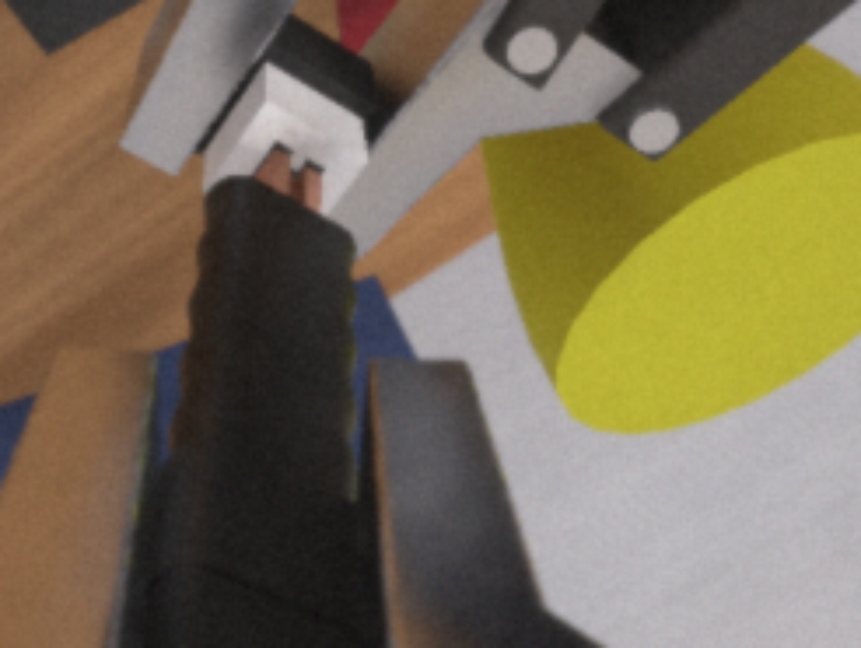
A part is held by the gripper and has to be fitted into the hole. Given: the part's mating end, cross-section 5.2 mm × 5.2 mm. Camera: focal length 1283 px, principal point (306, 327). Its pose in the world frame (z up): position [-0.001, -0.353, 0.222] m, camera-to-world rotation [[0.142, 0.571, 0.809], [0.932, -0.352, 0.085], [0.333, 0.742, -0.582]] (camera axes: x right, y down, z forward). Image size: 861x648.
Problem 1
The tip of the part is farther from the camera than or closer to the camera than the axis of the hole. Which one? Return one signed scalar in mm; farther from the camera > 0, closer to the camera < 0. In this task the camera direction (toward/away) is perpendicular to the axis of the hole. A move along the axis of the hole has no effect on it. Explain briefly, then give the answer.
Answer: Leading end at (284, 179), hole at (284, 177)
Gap along the axis ≈ 0.4 mm
Pushed straight in, it lands at (284, 178)
Its miss has a component of 1.0 px farther from the camera
Scale that way ≈ 9.33 px/mm
Offset = 1.0 / 9.33 = 0.1 mm
So: +0.1
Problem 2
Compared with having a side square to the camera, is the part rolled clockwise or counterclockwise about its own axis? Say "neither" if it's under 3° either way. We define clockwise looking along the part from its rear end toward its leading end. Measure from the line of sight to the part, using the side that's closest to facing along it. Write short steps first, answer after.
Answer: Across its leading end, its midline runs from (261, 166) to (306, 192)
Square to the camera, that would run from (257, 178) to (311, 181)
So it's rolled about 30° clockwise
So: Clockwise
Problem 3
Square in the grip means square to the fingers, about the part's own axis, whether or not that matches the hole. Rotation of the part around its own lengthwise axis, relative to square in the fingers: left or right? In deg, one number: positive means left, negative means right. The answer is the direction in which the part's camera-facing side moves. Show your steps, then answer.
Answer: Across its leading end, its midline runs from (261, 166) to (306, 192)
Square in the fingers, that would run from (256, 178) to (311, 181)
So it's rolled about 31° right
So: -31
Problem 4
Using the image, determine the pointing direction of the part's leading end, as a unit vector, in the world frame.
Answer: [0.27, 0.31, -0.91]
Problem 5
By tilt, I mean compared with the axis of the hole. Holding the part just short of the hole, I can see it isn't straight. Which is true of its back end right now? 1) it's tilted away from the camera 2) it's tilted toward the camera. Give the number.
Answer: 1
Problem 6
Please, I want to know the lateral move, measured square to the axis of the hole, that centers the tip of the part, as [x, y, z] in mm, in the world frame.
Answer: [-0.1, 0.1, 0.0]
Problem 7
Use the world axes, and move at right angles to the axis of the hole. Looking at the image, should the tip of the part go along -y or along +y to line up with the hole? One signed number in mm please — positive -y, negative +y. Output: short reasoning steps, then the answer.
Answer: Move right ≈ 0.1 mm, along [0.13, 0.95, 0.29]
Move farther from the camera ≈ -0.1 mm, along [0.93, -0.22, 0.29]
y: 0.1 × 0.95 + -0.1 × -0.22 = 0.1 mm
So: -0.1
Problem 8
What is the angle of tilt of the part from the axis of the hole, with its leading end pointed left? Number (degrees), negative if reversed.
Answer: -3
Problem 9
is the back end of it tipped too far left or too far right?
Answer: left
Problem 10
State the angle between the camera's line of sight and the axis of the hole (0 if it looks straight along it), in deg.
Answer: 28°
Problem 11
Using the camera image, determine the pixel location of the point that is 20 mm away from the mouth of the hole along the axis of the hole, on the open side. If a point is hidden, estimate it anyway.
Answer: (289, 290)
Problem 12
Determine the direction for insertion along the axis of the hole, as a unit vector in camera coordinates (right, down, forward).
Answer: [-0.03, -0.56, 0.82]
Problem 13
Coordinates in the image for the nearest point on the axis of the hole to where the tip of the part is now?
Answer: (285, 178)
